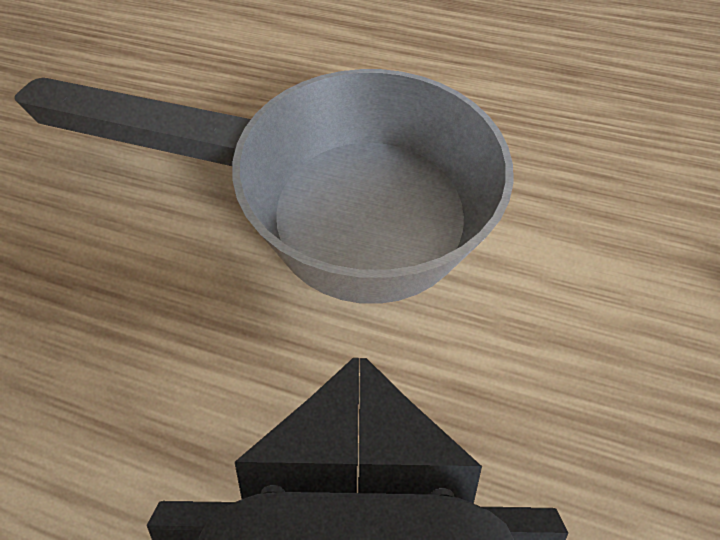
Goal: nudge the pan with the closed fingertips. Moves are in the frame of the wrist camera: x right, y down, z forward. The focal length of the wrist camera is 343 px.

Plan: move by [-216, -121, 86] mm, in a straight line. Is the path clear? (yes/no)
yes

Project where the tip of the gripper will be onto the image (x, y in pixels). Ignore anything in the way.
[7, 132]

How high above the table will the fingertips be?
18 mm

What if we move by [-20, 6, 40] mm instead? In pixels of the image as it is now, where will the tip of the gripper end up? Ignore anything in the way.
[317, 359]

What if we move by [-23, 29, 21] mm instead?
[304, 425]

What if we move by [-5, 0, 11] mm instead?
[347, 363]

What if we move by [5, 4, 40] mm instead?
[370, 355]

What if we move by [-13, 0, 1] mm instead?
[324, 370]

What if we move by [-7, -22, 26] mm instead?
[343, 304]

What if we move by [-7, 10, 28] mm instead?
[343, 376]
